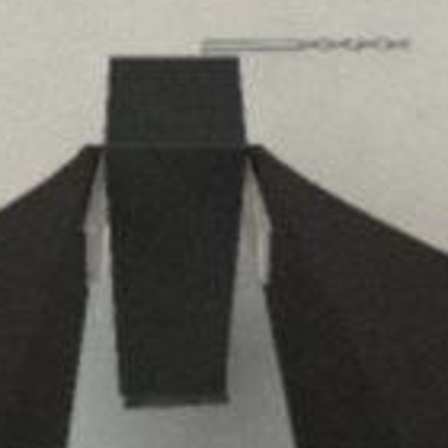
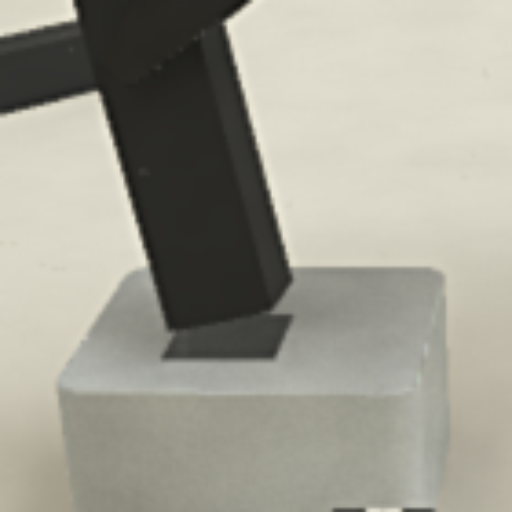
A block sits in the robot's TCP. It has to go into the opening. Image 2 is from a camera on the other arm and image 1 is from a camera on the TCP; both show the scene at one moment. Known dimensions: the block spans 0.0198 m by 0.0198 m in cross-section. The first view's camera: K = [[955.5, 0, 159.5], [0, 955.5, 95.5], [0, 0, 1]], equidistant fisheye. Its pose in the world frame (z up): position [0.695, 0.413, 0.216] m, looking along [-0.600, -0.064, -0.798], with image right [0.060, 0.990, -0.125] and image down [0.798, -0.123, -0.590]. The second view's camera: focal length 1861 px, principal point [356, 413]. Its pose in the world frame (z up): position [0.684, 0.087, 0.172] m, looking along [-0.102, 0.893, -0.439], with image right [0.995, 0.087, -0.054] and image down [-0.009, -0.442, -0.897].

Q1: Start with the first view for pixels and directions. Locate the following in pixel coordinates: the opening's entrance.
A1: [174, 358]
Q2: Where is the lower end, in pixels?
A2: [171, 353]
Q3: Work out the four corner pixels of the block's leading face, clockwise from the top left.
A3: [121, 312], [219, 312], [223, 396], [118, 396]
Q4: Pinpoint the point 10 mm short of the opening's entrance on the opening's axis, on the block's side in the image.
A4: [168, 339]
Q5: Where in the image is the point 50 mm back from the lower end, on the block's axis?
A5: [173, 177]
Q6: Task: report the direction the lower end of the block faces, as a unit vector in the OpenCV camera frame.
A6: [0.00, 0.75, 0.66]
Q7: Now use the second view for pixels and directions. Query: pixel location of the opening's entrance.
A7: [228, 336]
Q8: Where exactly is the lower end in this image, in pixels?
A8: [232, 307]
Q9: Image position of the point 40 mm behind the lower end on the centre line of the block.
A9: [173, 93]
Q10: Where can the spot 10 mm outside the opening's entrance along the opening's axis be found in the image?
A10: [224, 286]
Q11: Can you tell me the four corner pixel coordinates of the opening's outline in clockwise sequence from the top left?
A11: [185, 313], [294, 314], [274, 360], [160, 359]
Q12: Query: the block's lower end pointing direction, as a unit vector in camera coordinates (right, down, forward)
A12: [0.24, 0.93, 0.28]
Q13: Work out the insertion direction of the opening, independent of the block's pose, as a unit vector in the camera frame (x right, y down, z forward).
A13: [0.05, 0.90, 0.44]
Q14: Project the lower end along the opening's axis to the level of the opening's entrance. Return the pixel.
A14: [235, 336]
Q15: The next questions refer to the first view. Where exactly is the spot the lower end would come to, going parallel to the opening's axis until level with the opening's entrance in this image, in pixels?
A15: [174, 363]
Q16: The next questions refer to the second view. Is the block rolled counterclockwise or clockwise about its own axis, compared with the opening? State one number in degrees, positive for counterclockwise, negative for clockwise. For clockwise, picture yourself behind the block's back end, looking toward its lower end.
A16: 0.1
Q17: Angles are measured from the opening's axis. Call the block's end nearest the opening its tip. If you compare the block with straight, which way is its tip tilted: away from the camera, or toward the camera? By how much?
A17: Toward the camera, 9.9 degrees
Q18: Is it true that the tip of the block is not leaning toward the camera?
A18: No
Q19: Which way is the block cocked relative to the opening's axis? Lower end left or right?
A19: Right
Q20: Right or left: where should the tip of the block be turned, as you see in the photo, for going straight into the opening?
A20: left
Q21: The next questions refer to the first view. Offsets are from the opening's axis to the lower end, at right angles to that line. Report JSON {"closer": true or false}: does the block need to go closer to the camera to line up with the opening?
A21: {"closer": false}
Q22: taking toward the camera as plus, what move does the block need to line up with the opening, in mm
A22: -1.1 mm
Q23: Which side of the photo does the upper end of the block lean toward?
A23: The right.
